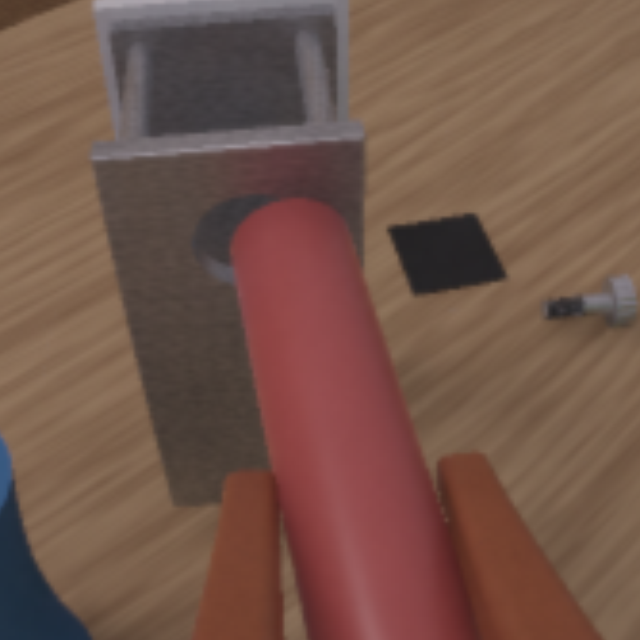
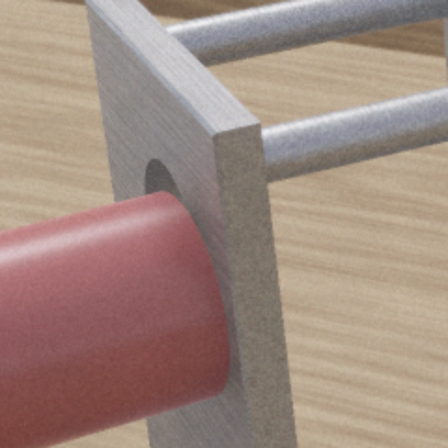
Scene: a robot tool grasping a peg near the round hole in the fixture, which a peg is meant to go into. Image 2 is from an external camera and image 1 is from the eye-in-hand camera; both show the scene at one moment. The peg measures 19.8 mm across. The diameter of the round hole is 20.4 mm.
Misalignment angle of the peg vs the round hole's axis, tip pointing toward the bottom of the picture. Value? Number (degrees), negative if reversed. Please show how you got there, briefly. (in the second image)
Tip at [186, 294]
10 mm back along its center line: [82, 323]
If it were straight, that would be at [80, 321]
The difference has a component of 2.1 px toward the bottom of the picture
At about 11.0 px/mm, that's 2.1 / 11.0 = 0.2 mm
Its rear end leans asin(0.2 / 10) = 1° that way, so its tip points toward the top of the picture
=> -1
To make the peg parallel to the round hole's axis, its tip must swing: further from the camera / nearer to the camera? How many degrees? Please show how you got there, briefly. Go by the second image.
If it were straight, the peg would be seen about 78° from end-on
It's seen about 73° from end-on
Its rear end leans 78 - 73 = 5° nearer to the camera, so its tip points further from the camera
=> Nearer, 5°
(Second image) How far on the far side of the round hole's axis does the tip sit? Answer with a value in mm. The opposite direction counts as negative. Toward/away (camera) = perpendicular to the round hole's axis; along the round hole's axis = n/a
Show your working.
The second image: tip at [186, 294], round hole at [177, 262]
The first image: tip at [290, 245], round hole at [254, 242]
Let g be the gap along the axis, d the offset away from the second image's camera, and s the offset downward in the second image
s ≈ 3.2 mm
In the second image it looks -0.1 mm out along the axis: 0.98 g + 0.22 d = -0.1
In the first image it looks 5.9 mm across the axis (right is positive): -0.89 d + 0.45 s = 5.9
Solving: g = 1.0 mm, d = -5.0 mm
=> -5.0
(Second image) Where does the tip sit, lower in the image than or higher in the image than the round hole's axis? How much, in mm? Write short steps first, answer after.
Tip at [186, 294], round hole at [177, 262]
Gap along the axis ≈ 1.0 mm
Pushed straight in, it lands at [196, 292]
Its miss has a component of 33.6 px toward the bottom of the picture
Scale that way ≈ 10.61 px/mm
Offset = 33.6 / 10.61 = 3.2 mm
=> Lower, 3.2 mm
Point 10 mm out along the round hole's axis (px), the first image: [257, 284]
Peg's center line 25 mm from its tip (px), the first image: [319, 356]
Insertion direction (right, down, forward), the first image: [-0.11, -0.59, 0.80]
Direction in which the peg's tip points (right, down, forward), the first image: [-0.19, -0.57, 0.80]
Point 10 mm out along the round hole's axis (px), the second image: [73, 287]
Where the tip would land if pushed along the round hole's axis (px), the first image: [290, 241]
